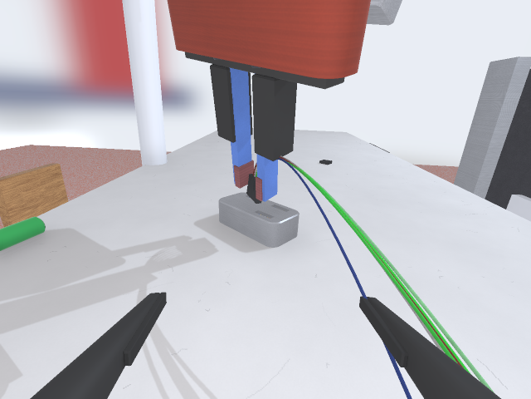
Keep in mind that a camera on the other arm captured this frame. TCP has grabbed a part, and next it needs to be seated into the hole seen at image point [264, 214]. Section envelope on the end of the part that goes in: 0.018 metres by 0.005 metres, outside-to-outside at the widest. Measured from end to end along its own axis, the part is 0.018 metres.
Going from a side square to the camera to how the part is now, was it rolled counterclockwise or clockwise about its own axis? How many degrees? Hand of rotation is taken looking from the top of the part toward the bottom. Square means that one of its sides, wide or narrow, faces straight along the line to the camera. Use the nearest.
counterclockwise, 31 degrees

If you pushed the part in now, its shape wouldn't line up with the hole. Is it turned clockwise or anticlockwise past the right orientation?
It's turned clockwise past it.

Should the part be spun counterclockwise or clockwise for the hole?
Counterclockwise

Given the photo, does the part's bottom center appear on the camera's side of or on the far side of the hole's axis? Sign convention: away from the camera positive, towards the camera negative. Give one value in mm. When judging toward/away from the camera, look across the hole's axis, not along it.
2

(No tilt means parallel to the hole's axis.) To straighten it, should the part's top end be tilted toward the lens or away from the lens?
Away from the lens, 7 degrees.

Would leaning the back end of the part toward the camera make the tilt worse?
Yes

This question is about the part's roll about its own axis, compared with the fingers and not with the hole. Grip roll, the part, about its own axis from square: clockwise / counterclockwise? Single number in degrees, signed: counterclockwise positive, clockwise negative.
-17

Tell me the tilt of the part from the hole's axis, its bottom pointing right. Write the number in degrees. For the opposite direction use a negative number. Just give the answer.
-7

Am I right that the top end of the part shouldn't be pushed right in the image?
Yes

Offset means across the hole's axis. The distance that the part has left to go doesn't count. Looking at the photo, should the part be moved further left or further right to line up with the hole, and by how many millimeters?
Further right, 9 mm

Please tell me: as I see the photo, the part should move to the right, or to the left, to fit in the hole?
To the right

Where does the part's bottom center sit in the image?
(253, 198)

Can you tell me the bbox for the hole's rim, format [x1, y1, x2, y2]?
[254, 210, 274, 218]

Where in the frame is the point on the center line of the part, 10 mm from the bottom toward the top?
(255, 187)

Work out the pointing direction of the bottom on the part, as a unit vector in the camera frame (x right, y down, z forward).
[-0.16, 0.88, 0.45]

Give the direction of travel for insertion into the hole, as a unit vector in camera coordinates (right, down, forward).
[-0.04, 0.94, 0.35]

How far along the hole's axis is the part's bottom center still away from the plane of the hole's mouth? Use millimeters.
13 mm

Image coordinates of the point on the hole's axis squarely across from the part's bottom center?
(264, 199)

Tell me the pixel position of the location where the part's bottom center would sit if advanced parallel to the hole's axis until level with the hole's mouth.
(253, 212)

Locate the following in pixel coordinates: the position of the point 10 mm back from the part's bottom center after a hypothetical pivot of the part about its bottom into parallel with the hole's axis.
(253, 187)
